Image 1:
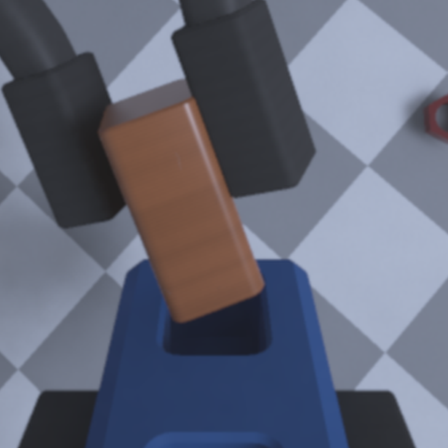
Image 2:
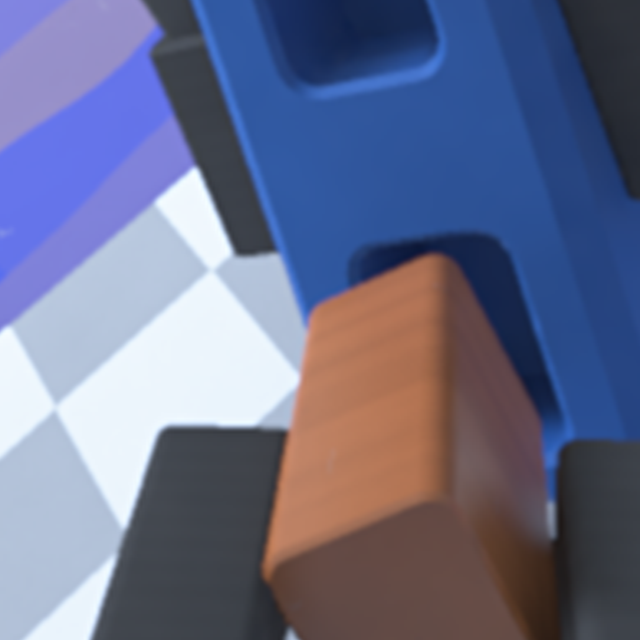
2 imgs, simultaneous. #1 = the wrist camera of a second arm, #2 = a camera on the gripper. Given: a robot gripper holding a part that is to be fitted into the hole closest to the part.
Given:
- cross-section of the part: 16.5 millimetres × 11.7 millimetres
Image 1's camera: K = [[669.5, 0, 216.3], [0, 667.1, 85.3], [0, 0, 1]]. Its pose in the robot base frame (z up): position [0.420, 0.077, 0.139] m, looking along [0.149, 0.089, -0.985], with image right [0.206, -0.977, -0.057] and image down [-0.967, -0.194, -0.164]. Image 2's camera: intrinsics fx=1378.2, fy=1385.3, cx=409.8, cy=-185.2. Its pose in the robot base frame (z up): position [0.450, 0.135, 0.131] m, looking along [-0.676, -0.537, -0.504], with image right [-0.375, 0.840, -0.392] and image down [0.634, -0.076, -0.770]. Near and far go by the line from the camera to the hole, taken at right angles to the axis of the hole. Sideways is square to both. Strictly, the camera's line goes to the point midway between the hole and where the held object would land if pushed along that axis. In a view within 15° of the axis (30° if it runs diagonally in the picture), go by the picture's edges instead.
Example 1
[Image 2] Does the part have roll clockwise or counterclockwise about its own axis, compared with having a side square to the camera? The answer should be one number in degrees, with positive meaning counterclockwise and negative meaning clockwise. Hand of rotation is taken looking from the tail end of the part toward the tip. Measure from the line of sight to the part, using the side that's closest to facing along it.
+28

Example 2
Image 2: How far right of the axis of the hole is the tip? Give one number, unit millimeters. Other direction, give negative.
-1

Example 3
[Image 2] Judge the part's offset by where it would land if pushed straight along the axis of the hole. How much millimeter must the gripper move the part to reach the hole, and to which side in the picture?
1 mm to the right

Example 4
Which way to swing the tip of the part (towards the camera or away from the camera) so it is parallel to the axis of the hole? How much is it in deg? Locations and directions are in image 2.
towards, 10°

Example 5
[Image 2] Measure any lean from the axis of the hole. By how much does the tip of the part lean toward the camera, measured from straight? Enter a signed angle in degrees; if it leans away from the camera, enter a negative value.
-10°

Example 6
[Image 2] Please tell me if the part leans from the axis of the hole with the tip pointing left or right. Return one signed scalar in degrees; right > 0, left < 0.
-17

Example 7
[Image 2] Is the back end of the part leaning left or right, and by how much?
Right, 17°

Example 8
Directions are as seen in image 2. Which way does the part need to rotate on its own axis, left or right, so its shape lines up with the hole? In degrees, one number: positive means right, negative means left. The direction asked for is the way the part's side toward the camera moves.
+7

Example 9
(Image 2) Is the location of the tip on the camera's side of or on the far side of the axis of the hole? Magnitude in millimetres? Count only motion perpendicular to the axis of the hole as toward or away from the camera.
camera's side, 1 mm

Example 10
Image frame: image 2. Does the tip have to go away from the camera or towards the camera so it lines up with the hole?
away

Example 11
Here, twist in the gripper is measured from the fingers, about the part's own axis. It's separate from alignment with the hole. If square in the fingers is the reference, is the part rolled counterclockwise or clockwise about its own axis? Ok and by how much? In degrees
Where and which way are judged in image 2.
counterclockwise, 28°
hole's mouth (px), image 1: (214, 306)
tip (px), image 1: (213, 278)
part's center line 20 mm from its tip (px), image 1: (159, 137)
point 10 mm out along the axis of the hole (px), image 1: (214, 240)
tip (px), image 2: (425, 373)
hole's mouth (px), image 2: (457, 354)
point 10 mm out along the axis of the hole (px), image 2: (408, 435)
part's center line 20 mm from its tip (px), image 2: (419, 581)
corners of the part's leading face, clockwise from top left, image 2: (300, 310), (447, 244), (549, 435), (404, 496)
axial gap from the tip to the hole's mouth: 5 mm
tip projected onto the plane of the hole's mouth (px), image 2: (451, 331)
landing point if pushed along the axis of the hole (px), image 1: (213, 315)

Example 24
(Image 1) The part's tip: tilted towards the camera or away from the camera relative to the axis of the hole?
towards
